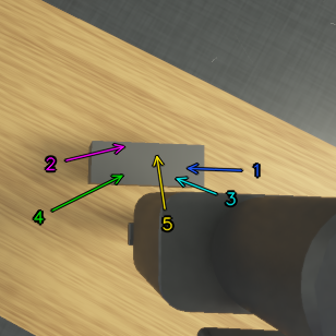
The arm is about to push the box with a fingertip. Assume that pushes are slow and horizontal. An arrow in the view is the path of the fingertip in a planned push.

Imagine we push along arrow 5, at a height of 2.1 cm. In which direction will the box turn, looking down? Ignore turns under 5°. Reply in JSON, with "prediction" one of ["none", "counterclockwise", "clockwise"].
{"prediction": "counterclockwise"}
